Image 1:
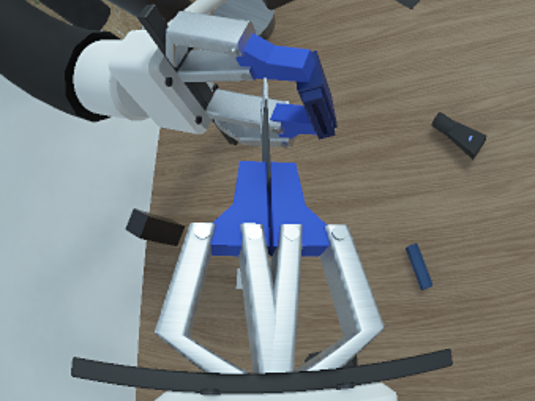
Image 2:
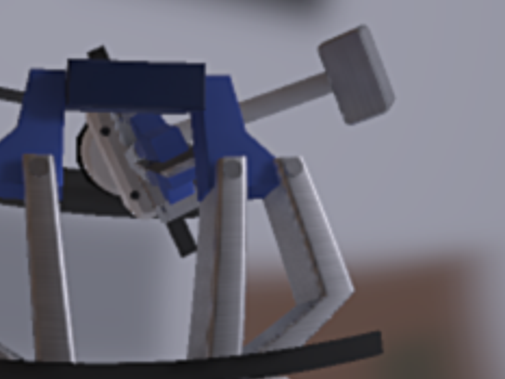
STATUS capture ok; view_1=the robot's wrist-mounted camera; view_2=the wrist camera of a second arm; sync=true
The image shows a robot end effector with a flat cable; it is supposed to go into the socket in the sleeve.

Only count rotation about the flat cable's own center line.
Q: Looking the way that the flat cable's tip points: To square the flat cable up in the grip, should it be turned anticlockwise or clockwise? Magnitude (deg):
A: clockwise, 3.0 degrees
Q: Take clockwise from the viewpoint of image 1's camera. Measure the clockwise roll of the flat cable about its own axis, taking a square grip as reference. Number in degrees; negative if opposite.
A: -3.0
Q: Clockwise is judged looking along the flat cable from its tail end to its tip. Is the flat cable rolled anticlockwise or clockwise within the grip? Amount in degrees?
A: anticlockwise, 3.0 degrees
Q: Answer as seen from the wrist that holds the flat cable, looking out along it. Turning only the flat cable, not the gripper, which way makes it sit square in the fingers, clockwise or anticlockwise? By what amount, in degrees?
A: clockwise, 3.0 degrees
